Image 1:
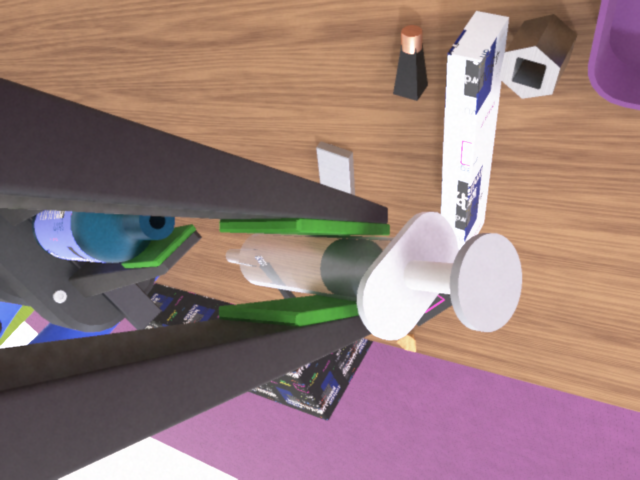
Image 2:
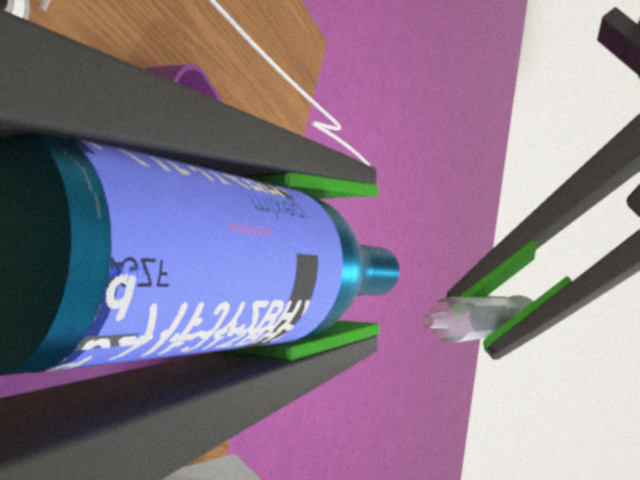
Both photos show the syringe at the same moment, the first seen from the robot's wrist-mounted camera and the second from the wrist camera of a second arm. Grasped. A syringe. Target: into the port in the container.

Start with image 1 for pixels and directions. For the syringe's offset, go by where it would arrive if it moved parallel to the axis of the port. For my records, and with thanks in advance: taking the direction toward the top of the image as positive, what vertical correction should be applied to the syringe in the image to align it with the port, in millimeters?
+8.4 mm
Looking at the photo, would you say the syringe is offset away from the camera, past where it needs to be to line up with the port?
Yes
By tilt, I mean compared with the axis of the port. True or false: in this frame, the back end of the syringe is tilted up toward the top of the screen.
False
